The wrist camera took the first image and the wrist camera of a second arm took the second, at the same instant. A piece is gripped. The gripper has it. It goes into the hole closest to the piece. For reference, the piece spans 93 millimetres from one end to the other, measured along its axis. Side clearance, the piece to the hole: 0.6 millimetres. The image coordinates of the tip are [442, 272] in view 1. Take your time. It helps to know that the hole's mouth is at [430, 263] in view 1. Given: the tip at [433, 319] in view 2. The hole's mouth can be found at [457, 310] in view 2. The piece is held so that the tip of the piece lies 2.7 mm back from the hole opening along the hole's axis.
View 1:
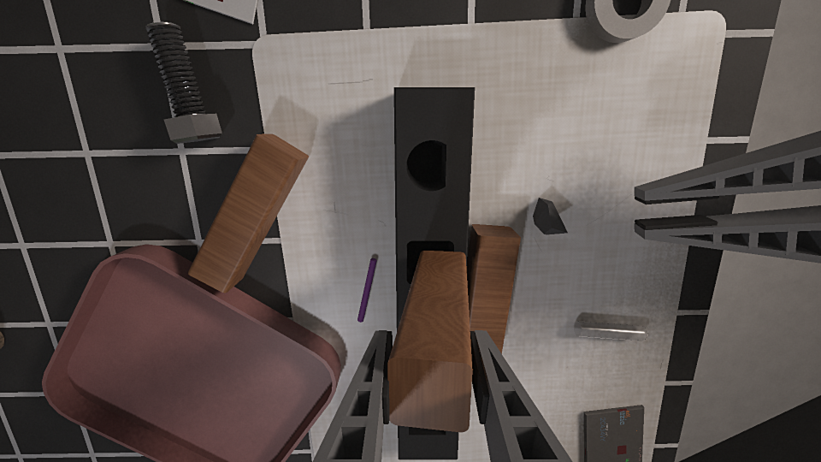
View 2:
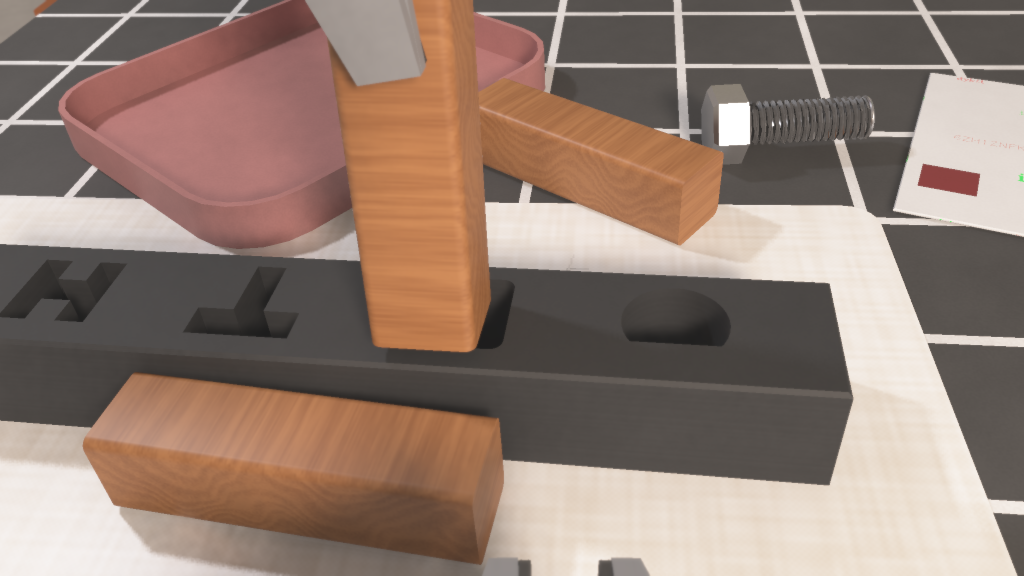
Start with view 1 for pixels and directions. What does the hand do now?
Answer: Swing the piece's tail end 7.4° right, pivoting on its tip. Move the piece 6 mm left and 6 mm toward the camera. Then slide it straight in.
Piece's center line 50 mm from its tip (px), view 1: [437, 319]
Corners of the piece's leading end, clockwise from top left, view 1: [420, 250], [465, 252], [464, 294], [419, 291]
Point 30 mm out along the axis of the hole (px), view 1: [433, 286]
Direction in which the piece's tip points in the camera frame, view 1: [0.13, -0.27, 0.95]
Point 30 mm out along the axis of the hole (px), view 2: [445, 212]
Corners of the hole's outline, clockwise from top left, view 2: [418, 275], [516, 280], [501, 350], [394, 343]
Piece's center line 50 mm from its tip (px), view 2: [413, 126]
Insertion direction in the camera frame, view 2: [0.05, 0.77, 0.64]
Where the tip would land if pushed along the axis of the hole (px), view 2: [434, 327]
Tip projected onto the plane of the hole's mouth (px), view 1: [441, 270]
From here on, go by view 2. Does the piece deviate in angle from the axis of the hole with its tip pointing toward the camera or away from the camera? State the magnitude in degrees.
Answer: Toward, 7.3°
